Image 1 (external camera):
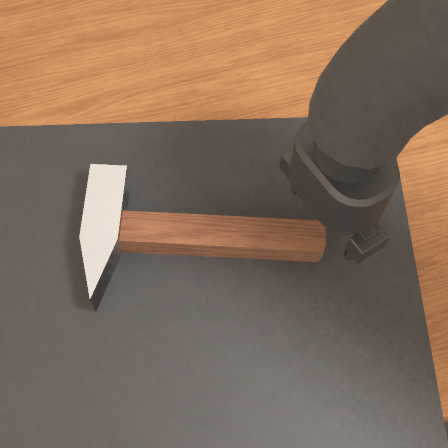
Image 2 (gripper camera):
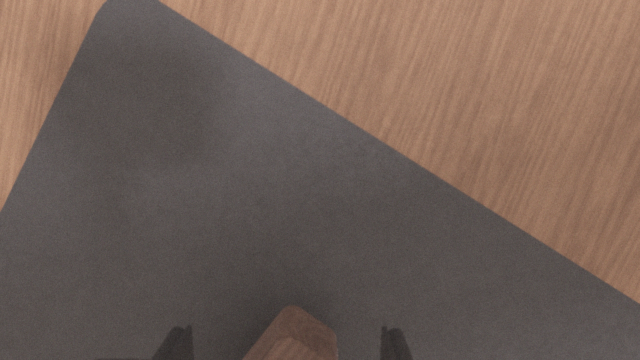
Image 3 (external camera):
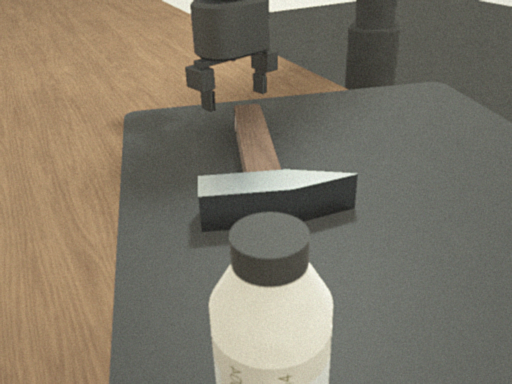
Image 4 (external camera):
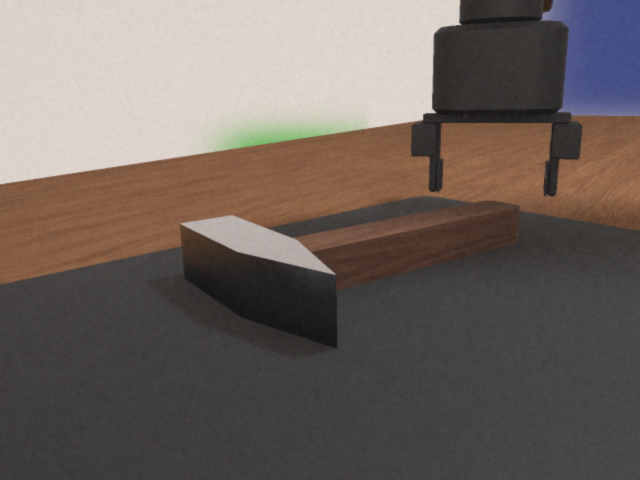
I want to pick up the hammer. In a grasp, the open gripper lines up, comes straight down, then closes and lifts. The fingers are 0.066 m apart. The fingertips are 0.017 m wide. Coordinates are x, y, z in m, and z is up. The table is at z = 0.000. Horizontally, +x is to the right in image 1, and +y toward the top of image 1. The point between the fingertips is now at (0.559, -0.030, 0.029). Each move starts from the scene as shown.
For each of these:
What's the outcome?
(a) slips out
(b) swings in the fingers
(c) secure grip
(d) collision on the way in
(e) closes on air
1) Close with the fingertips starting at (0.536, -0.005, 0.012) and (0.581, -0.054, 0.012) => a
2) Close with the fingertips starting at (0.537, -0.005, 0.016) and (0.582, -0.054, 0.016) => a
